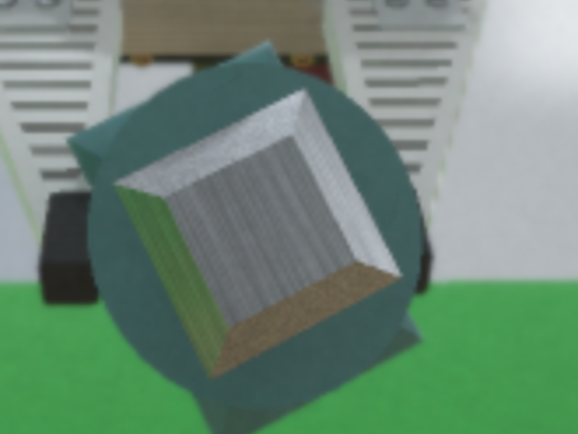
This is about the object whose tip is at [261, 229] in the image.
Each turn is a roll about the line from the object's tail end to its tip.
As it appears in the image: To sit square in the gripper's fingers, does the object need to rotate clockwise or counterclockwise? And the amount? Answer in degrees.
25.7° clockwise
